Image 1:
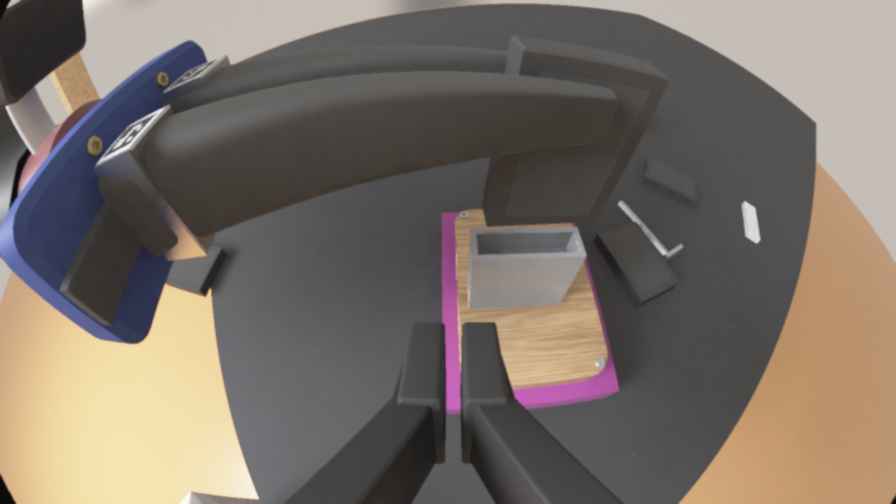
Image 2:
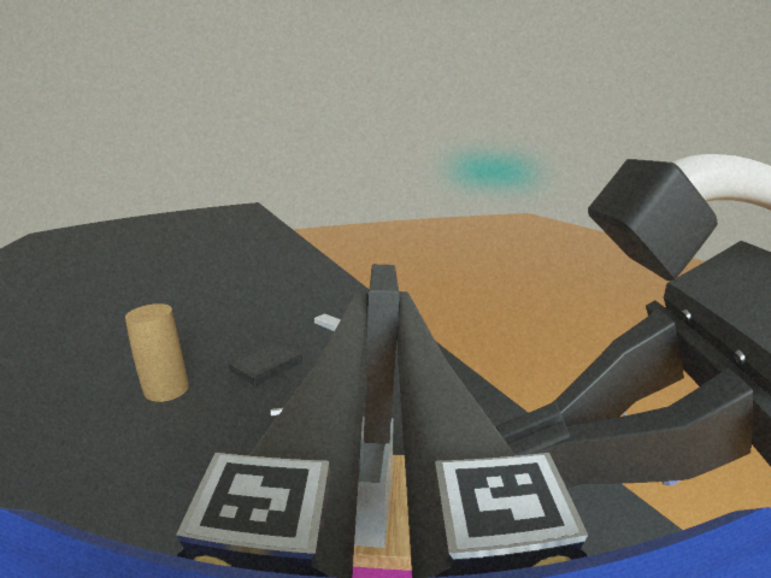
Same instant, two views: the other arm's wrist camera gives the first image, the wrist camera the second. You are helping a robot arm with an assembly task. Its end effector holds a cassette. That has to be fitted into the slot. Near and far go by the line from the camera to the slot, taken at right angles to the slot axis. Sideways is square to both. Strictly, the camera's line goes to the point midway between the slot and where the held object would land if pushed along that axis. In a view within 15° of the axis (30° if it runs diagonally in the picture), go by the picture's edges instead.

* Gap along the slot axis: 0.0182 m

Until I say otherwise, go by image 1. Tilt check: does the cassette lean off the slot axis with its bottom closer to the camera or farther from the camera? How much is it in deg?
1° farther
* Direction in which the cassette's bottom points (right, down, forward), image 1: [-0.06, 0.57, 0.82]

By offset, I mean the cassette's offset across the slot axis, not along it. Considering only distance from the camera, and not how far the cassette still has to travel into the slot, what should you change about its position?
Move it farther from the camera
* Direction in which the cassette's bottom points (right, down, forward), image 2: [-0.05, 0.96, 0.26]
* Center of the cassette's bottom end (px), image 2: (377, 415)
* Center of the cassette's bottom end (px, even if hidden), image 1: (540, 214)
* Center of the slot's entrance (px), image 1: (528, 242)
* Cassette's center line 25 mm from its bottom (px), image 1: (561, 159)
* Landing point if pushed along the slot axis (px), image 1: (530, 246)
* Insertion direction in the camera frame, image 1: [0.01, 0.60, 0.80]
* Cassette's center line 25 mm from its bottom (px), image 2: (379, 360)
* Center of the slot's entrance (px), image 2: (372, 448)

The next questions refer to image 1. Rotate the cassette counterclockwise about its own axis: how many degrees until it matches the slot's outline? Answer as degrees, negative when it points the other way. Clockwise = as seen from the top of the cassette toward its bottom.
-5

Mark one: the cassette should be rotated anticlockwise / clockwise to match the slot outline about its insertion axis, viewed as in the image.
clockwise
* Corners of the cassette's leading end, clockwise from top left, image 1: (483, 207), (583, 205), (591, 222), (487, 226)
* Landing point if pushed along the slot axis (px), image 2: (377, 448)
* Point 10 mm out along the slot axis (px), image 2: (371, 431)
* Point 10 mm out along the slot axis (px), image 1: (533, 225)

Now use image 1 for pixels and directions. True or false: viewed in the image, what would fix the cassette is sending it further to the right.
False

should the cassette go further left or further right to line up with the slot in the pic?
further left
